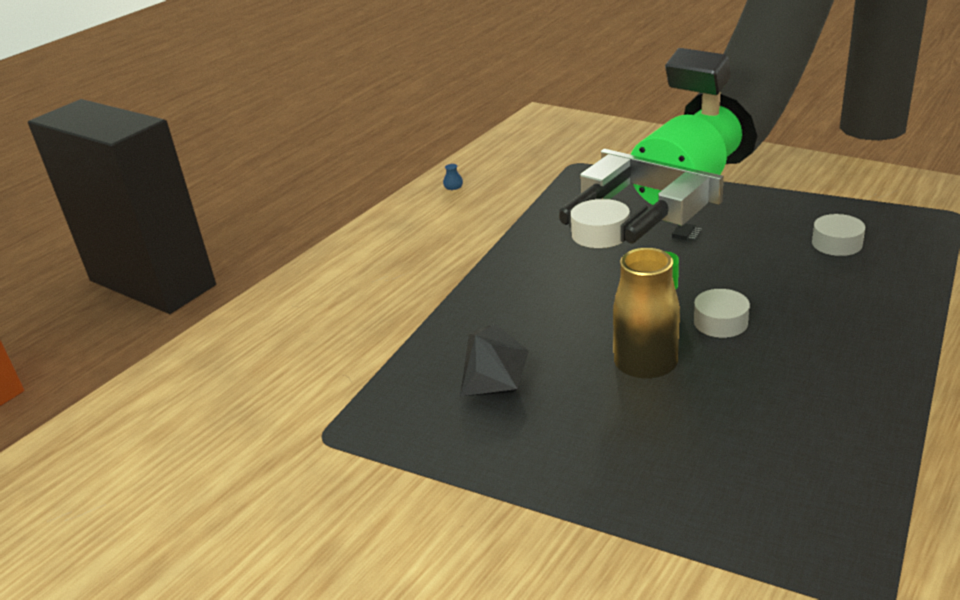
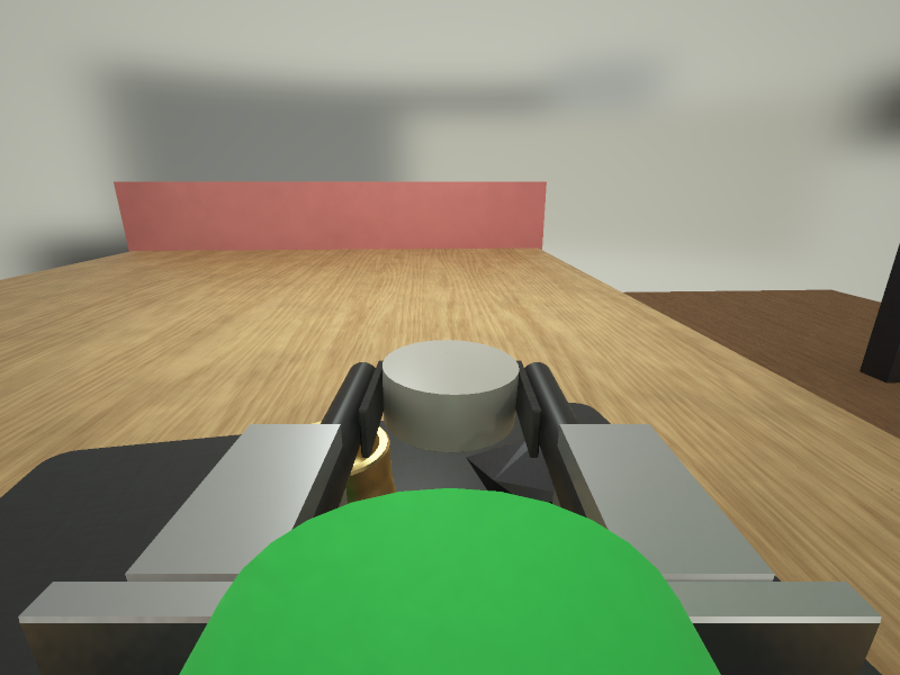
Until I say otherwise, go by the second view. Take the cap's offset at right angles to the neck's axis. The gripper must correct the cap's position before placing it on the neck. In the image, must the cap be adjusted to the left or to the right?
To the left
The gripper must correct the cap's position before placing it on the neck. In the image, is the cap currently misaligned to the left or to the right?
To the right
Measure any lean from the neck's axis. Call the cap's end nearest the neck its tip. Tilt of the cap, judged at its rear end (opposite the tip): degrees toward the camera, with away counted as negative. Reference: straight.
2°
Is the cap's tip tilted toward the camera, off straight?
No.
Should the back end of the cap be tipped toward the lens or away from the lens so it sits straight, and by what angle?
Away from the lens, 2°
